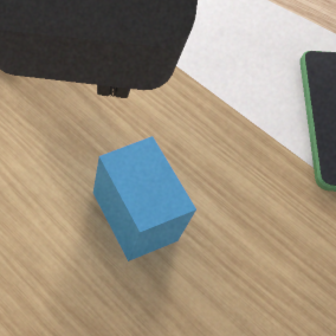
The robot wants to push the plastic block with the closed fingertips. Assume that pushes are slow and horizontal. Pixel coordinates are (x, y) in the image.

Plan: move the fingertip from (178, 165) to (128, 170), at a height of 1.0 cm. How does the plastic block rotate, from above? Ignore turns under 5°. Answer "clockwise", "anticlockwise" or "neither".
anticlockwise
